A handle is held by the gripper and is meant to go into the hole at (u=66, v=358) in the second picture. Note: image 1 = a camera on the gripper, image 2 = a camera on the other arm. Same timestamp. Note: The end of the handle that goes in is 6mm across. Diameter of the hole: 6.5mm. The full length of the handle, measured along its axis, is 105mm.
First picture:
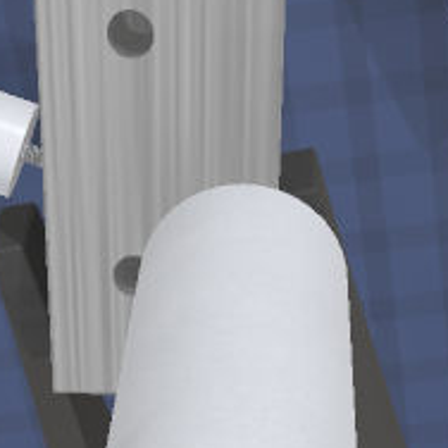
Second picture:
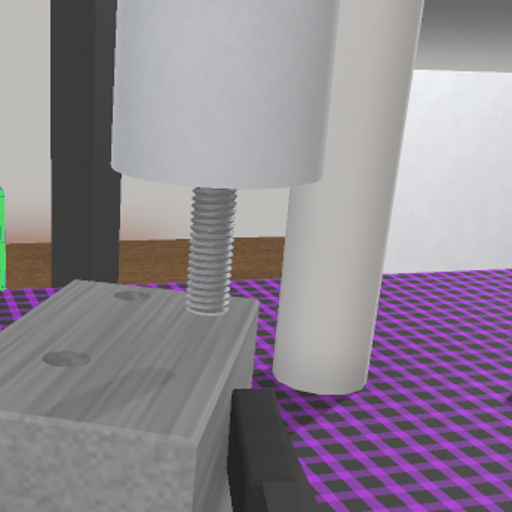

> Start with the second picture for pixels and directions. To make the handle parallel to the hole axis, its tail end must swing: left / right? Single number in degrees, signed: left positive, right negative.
-0.9

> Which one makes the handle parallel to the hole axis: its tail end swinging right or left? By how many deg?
Right, 0.9°

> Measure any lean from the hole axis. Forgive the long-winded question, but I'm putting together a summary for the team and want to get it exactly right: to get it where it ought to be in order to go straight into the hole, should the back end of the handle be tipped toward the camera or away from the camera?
Away

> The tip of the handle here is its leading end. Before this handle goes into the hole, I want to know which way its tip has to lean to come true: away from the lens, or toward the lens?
Toward the lens

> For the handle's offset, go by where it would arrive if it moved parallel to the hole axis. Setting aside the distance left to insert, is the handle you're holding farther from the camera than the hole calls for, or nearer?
Farther

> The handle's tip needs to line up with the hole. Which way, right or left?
Left

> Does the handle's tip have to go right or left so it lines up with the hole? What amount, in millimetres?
Left, 18.5 mm
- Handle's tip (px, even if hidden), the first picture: [247, 229]
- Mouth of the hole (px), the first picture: [134, 276]
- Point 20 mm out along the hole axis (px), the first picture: [120, 326]
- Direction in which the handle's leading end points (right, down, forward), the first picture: [0.01, -0.51, 0.86]
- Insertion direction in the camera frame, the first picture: [0.01, -0.45, 0.89]
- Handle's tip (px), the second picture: [206, 309]
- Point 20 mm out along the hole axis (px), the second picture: [69, 206]
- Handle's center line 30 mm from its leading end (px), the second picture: [222, 78]
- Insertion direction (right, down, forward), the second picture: [-0.05, 0.95, 0.32]
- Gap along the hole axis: 6.1 mm
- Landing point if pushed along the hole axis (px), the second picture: [203, 352]
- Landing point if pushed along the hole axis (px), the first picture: [247, 216]

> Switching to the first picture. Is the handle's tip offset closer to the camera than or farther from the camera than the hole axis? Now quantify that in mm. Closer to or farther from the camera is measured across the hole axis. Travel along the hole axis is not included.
Closer, 12.5 mm

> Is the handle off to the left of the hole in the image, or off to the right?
It's off to the right.
